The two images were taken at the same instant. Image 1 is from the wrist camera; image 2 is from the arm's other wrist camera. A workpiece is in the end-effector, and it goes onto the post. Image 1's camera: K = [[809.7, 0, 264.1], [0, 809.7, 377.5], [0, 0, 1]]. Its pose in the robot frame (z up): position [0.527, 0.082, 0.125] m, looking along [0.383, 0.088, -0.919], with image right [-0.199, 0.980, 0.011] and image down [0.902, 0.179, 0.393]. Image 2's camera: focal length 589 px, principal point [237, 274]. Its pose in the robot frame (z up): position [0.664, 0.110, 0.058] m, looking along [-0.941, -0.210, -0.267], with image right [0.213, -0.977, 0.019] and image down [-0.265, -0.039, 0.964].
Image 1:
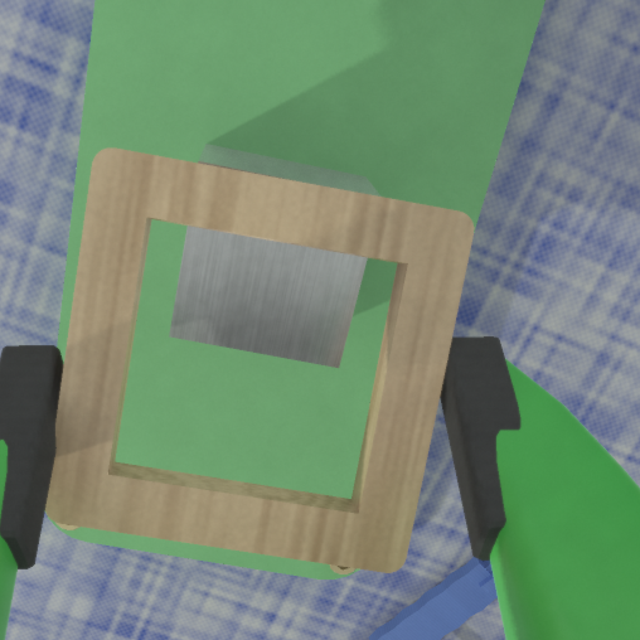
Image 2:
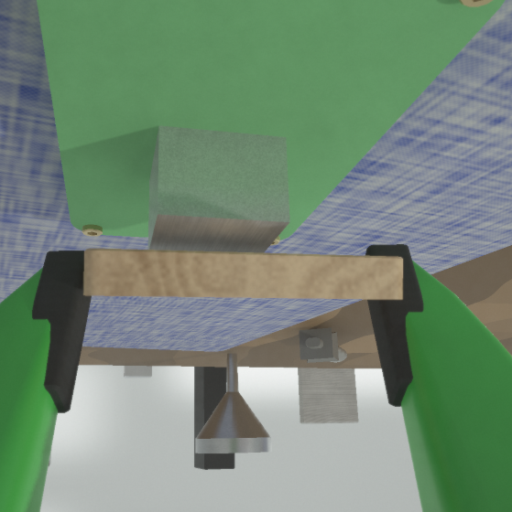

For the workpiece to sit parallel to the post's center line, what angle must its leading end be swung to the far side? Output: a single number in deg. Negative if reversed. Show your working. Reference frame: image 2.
If it were straight, the workpiece would be seen about 73° from end-on
It's seen about 88° from end-on
Its tail end leans 88 - 73 = 15° to the far side, so its leading end points to the near side
=> +15
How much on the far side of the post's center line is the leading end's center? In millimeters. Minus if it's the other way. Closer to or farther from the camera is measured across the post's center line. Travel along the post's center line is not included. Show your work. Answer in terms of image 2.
Image 2: leading end at [226, 258], post at [213, 239]
Image 1: leading end at [254, 363], post at [272, 270]
Let g be the gap along the axis, d the offset away from image 2's camera, and s the offset to the right in image 2
s ≈ 2.3 mm
In image 2 it looks 3.4 mm out along the axis: 0.95 g + 0.32 d = 3.4
In image 1 it looks 11.8 mm out along the axis: 0.27 g - 0.96 d - 0.08 s = 11.8
Solving: g = 7.1 mm, d = -10.5 mm
=> -10.5
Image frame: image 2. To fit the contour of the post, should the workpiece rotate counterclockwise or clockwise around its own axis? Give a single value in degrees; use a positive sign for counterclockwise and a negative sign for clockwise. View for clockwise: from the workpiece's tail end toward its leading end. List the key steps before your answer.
Across its leading end, its midline runs from [92, 255] to [349, 261]
Matched to the post, that would run from [91, 255] to [348, 262]
So it's rolled about 1° counterclockwise
=> -1
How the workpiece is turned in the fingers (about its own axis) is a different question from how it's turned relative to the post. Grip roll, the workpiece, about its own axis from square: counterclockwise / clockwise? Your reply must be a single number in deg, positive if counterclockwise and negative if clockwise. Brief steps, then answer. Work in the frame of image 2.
Across its leading end, its midline runs from [92, 255] to [349, 261]
Square in the fingers, that would run from [95, 256] to [356, 261]
So it's rolled about 11° clockwise
=> -11
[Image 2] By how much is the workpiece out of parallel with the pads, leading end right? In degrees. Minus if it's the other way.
+2
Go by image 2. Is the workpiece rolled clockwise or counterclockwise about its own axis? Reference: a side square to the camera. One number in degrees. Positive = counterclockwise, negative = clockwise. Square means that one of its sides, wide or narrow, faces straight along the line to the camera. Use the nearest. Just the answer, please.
-10
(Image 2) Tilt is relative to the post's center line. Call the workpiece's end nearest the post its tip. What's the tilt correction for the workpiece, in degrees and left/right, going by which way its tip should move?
2° left
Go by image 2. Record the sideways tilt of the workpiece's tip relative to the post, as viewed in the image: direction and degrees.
Right, 2°
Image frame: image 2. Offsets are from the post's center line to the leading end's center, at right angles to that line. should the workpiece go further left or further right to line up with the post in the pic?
further left
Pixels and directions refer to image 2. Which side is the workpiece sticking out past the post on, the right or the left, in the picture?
right
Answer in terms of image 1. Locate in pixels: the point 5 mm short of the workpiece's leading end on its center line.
[255, 368]
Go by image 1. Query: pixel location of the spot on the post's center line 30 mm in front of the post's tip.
[278, 351]
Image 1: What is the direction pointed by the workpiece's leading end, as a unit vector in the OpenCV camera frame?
[-0.04, -0.15, 0.99]
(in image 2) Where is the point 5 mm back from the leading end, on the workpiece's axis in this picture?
[225, 286]
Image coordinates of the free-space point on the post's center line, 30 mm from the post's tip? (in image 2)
[214, 394]
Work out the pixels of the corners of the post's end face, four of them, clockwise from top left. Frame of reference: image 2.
[157, 214], [289, 222], [257, 260], [147, 255]
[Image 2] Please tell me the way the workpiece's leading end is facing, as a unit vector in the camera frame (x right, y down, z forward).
[0.02, -1.00, 0.02]
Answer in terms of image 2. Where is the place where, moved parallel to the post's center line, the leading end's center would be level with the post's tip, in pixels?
[225, 220]
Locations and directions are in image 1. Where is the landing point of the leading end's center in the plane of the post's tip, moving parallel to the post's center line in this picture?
[254, 344]
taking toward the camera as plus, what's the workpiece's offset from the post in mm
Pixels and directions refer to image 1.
-10.4 mm
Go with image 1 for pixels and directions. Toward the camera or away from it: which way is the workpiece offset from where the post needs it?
Away
